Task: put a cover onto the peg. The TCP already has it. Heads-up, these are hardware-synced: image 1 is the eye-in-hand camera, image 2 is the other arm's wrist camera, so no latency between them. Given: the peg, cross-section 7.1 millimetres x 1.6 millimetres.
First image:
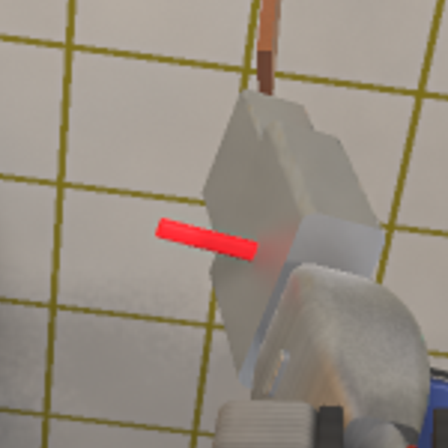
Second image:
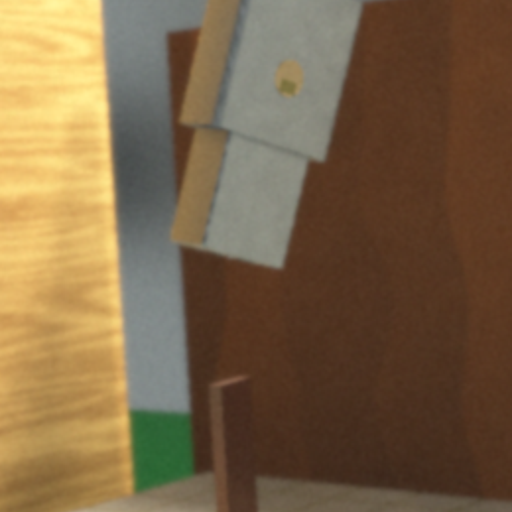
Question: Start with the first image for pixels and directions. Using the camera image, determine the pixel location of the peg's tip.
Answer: (264, 77)
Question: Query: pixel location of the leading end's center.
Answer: (252, 149)
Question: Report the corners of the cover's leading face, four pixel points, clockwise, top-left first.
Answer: (241, 86), (306, 104), (263, 211), (200, 194)
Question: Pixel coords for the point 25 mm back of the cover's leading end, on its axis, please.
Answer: (295, 266)
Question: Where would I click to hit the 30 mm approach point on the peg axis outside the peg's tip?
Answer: (248, 257)
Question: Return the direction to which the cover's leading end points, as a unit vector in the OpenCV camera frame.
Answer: [-0.19, -0.46, 0.87]
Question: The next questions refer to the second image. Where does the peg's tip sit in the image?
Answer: (230, 381)
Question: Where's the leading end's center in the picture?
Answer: (226, 255)
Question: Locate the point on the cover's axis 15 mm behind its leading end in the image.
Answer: (255, 131)
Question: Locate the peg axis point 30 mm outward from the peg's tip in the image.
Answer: (215, 126)
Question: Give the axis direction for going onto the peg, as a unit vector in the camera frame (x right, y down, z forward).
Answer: [0.06, 0.99, 0.14]
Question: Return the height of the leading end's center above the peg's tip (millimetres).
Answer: 14.9
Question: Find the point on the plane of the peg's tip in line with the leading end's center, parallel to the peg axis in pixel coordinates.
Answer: (233, 379)
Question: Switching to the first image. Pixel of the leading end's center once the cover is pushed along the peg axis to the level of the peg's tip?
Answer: (260, 65)
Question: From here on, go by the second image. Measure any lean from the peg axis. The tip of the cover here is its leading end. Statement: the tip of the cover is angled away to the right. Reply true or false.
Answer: false
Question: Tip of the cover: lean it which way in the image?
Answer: Right
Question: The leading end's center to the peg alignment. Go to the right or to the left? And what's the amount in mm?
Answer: 0.4 mm left
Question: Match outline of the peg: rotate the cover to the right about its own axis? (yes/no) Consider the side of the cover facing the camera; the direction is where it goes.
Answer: Yes
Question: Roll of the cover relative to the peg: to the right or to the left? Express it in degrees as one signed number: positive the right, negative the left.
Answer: -22
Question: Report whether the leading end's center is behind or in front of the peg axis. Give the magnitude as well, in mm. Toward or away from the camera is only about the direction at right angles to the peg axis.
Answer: 1.5 mm behind
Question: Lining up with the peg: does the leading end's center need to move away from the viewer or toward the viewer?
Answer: Toward
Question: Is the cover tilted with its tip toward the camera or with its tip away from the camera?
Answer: It's tilted 4° with its tip toward the camera.
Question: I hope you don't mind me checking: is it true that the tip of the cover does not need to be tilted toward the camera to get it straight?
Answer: Yes
